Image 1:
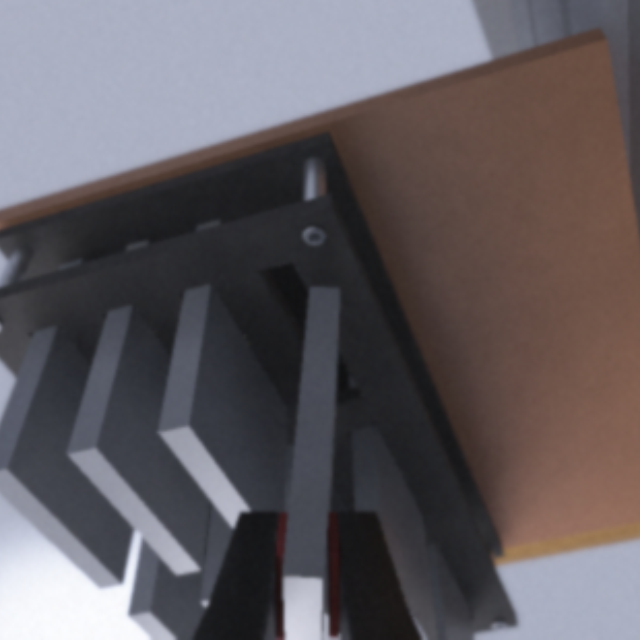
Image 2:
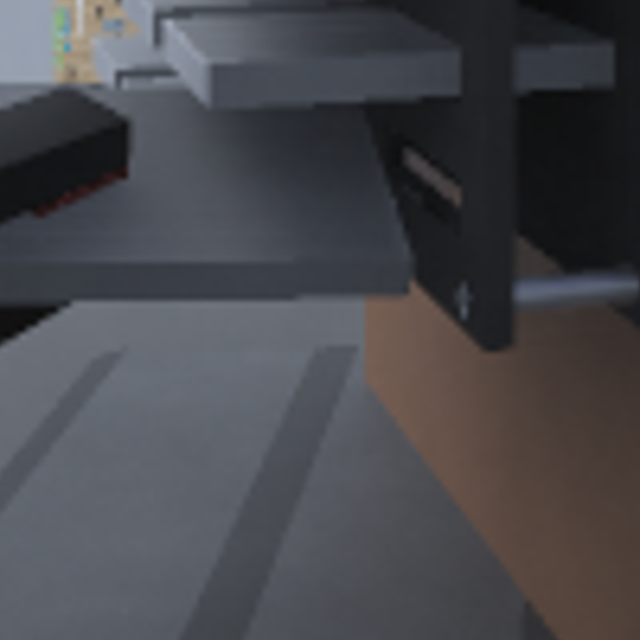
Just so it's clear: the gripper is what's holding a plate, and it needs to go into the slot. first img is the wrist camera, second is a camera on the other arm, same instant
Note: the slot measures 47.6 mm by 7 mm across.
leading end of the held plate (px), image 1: [323, 359]
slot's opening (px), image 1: [315, 340]
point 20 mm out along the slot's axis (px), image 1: [315, 414]
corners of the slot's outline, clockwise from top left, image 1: [261, 271], [292, 263], [361, 399], [334, 405]
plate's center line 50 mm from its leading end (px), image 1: [306, 598]
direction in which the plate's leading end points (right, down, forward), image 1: [0.05, -0.60, 0.80]
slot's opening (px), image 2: [418, 174]
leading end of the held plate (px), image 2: [381, 187]
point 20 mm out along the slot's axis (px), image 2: [284, 184]
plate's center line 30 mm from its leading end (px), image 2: [175, 186]
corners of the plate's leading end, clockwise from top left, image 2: [358, 90], [414, 259], [408, 297], [352, 124]
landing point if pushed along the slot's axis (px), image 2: [417, 184]
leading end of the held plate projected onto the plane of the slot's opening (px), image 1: [323, 340]
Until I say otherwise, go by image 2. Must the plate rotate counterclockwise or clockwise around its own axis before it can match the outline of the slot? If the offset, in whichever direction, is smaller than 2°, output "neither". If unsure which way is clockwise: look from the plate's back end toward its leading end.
counterclockwise
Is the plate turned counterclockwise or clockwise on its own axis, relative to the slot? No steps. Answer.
clockwise
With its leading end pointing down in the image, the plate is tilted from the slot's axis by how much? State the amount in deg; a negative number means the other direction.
+4
